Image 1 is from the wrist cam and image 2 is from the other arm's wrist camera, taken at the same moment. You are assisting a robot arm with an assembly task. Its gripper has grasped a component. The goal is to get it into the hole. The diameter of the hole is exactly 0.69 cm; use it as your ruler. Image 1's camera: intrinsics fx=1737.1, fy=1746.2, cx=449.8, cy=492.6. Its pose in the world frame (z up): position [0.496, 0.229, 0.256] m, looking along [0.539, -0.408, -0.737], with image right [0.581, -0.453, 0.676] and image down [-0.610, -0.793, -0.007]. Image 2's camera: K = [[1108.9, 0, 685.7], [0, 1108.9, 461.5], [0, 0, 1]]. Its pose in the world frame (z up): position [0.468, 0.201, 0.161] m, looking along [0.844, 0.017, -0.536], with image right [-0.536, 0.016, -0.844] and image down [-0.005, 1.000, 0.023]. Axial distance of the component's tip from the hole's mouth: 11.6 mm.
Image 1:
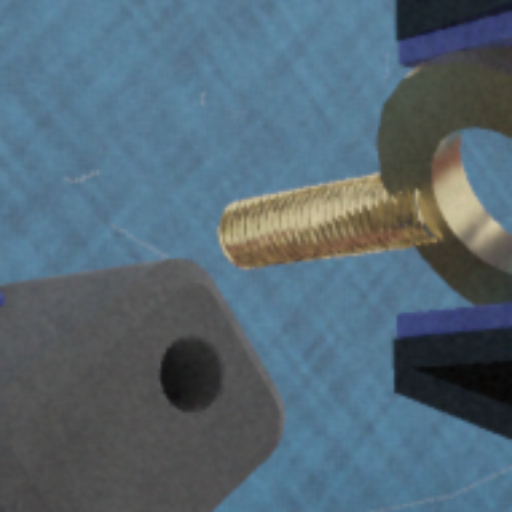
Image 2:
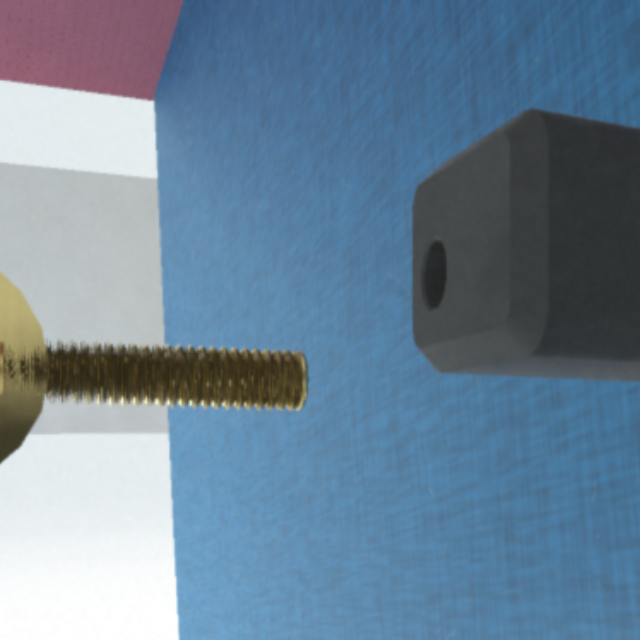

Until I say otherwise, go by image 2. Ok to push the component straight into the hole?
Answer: No. Move the component 11.3 mm up in the image and 3.4 mm towards the camera. Then push it straight in.
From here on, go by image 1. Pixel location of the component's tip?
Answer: [244, 234]
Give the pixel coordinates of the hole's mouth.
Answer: [192, 375]
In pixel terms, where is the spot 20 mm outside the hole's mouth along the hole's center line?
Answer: [331, 366]
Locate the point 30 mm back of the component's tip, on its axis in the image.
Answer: [490, 195]
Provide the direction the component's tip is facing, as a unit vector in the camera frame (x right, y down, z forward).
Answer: [-0.69, -0.01, 0.73]
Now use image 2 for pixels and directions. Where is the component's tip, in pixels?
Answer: [301, 381]
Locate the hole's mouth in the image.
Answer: [433, 274]
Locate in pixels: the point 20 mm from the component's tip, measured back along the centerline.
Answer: [66, 372]
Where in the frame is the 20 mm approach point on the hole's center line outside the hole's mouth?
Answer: [218, 253]
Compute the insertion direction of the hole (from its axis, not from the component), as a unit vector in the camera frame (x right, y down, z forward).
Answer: [0.84, 0.00, 0.54]
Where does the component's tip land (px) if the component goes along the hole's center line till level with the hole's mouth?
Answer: [417, 385]
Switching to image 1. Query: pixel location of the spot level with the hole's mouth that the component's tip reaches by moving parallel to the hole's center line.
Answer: [167, 247]
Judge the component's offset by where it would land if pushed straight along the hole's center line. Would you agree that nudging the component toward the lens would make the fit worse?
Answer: Yes
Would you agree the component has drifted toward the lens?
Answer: Yes
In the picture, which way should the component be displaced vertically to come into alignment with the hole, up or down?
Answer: Down
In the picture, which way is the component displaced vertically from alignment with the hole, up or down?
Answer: Up
